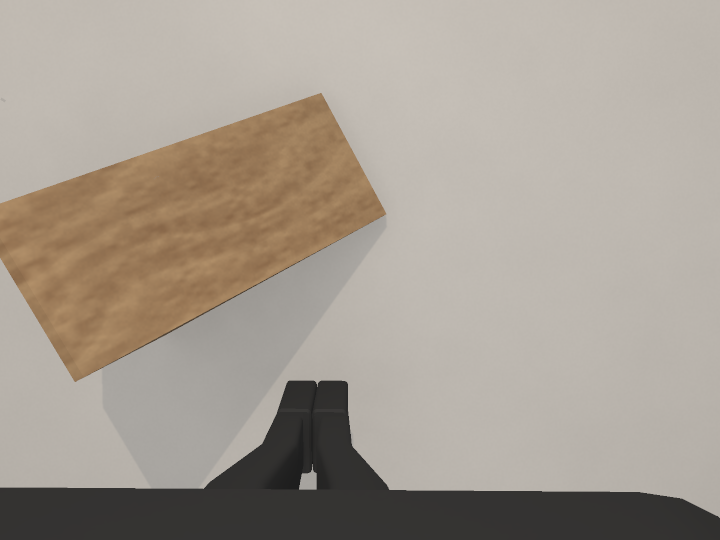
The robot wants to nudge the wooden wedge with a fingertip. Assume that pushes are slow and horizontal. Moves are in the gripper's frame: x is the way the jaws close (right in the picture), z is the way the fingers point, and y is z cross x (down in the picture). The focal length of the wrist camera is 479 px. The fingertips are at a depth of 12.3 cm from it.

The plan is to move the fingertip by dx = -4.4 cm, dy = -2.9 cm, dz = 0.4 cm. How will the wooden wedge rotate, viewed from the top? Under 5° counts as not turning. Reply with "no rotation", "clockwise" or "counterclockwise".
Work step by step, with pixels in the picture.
The push goes from [317, 409] to [140, 293].
In the picture, it goes mostly left.
The center of mass is at [191, 235].
The push's line passes below the center of mass.
Pushing left, below the center of mass, turns it clockwise.
Answer: clockwise
